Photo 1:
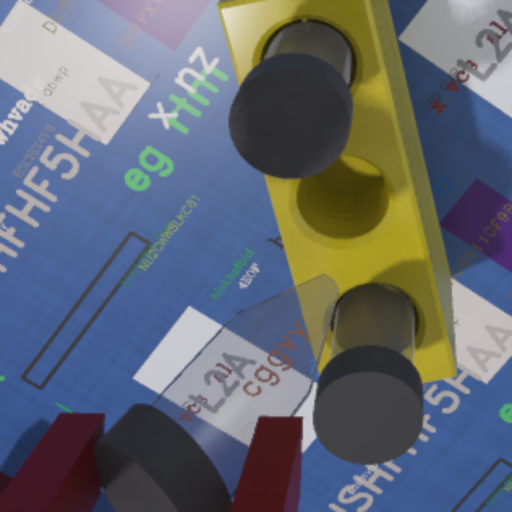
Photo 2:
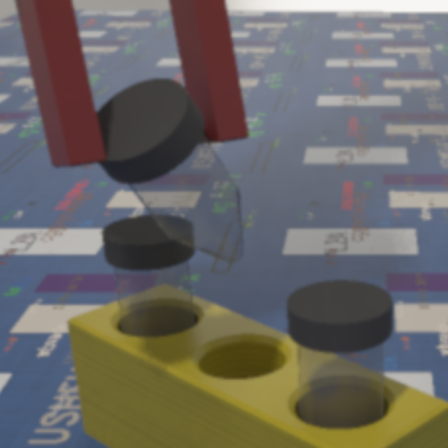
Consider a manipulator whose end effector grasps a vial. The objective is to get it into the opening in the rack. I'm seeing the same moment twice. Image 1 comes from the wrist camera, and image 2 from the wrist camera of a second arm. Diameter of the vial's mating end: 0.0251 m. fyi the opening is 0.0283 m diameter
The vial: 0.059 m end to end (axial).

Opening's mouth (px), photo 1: (342,202)
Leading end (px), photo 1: (329,284)
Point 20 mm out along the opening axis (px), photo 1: (335,245)
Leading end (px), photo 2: (234,255)
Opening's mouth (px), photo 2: (242,355)
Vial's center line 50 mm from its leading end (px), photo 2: (153,142)
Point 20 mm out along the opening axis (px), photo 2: (238,300)
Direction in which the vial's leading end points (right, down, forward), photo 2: [0.31, 0.56, 0.77]
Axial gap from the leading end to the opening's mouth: 35.4 mm
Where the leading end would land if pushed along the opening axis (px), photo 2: (241,355)
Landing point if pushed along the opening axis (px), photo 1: (341,202)

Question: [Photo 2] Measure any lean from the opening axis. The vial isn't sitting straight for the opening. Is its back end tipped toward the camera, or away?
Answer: Toward

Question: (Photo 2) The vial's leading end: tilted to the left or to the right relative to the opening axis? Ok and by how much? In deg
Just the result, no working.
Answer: Right, 23 degrees

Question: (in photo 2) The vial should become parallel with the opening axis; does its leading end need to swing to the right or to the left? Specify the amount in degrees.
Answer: Left, 23 degrees

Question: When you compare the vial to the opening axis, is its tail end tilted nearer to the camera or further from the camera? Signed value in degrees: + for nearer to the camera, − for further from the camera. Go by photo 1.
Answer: -16
